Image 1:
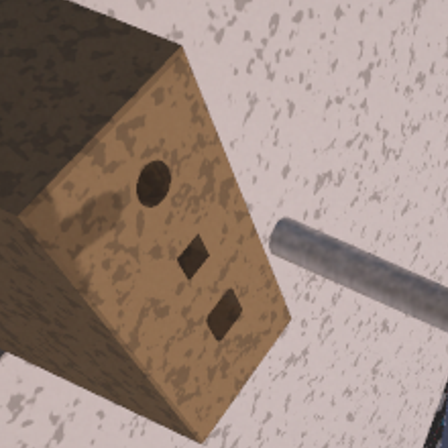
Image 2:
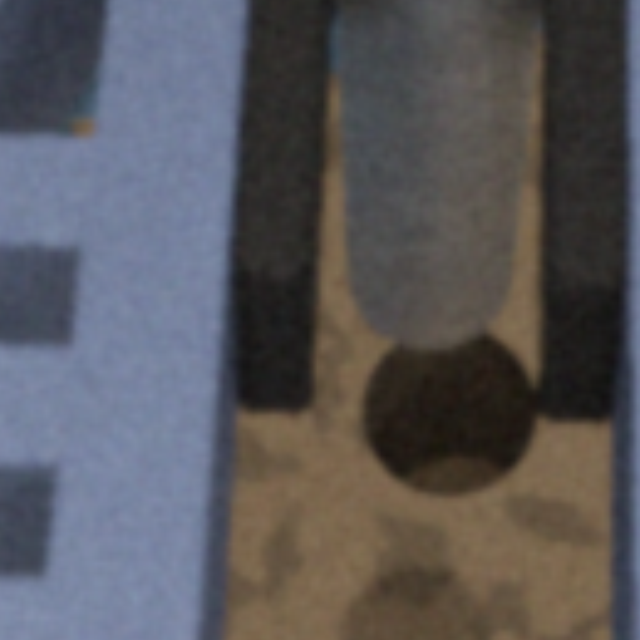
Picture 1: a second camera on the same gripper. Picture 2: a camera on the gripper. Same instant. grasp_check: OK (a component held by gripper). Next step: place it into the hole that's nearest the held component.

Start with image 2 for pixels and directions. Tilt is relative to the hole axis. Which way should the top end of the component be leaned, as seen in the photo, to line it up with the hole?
Left
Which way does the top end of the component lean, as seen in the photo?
Right
